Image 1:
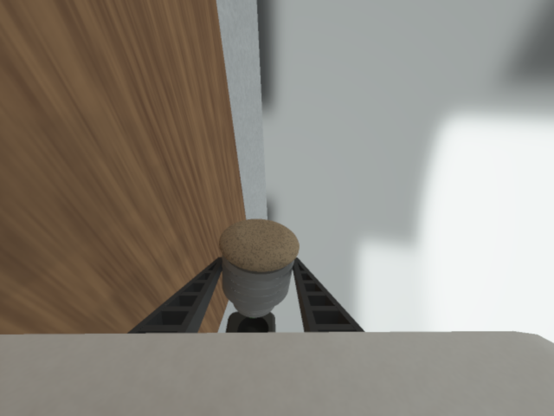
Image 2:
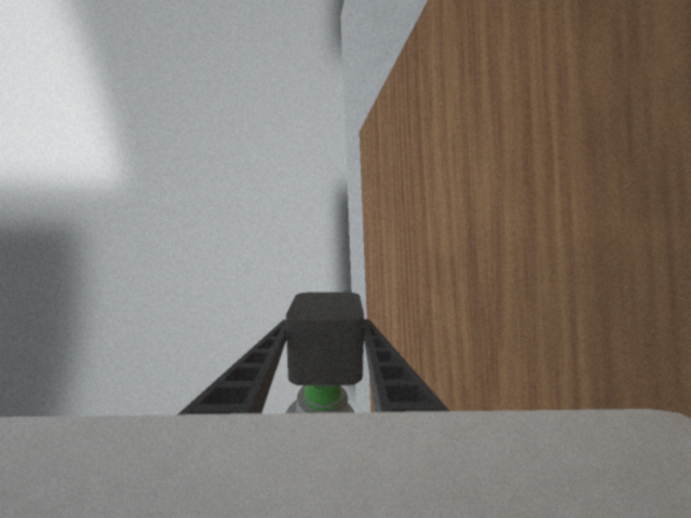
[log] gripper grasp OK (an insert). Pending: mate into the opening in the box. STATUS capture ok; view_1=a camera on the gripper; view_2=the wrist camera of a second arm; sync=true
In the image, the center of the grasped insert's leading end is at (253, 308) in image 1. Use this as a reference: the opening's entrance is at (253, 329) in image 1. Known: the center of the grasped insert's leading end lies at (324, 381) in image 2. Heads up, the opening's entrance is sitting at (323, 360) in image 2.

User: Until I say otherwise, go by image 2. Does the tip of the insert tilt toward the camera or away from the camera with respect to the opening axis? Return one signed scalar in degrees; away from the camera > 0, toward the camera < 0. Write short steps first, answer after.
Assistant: Tip at (324, 381)
20 mm back along its center line: (321, 411)
If it were straight, that would be at (324, 412)
The difference has a component of 1.0 px away from the camera
At about 1.3 px/mm, that's 1.0 / 1.3 = 0.8 mm
Its rear end leans asin(0.8 / 20) = 2° that way, so its tip points toward the camera
Answer: -2
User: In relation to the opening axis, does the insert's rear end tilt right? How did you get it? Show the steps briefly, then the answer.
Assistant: Tip at (324, 381)
20 mm back along its center line: (321, 411)
If it were straight, that would be at (324, 412)
The difference has a component of 2.9 px left
At about 1.74 px/mm, that's 2.9 / 1.74 = 1.7 mm
Its rear end leans asin(1.7 / 20) = 5° that way, so its tip points right
Answer: no
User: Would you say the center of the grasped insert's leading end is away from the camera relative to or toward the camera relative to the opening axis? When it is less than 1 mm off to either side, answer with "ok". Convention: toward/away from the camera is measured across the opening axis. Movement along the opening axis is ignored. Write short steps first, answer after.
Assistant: Image 2: tip at (324, 381), opening at (323, 360)
Image 1: tip at (253, 308), opening at (253, 329)
Let g be the gap along the axis, d the offset away from image 2's camera, and s the offset to the right in image 2
s ≈ 0.1 mm
In image 2 it looks 10.9 mm out along the axis: 0.85 g - 0.53 d = 10.9
In image 1 it looks 13.0 mm out along the axis: 0.53 g + 0.83 d + 0.14 s = 13.0
Solving: g = 16.1 mm, d = 5.3 mm
Answer: away
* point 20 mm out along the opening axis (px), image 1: (252, 311)
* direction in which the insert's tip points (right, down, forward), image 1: [-0.12, 0.89, 0.44]
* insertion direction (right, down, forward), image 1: [-0.03, 0.88, 0.48]
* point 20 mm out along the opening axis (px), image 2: (324, 393)
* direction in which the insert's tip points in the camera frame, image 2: [0.09, -0.97, -0.22]
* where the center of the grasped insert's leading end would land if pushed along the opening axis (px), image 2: (323, 355)
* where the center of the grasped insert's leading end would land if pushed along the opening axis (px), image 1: (254, 322)
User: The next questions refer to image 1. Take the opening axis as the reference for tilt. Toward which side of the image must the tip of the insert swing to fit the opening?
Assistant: Right
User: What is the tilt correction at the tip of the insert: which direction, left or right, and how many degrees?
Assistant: Right, 5°
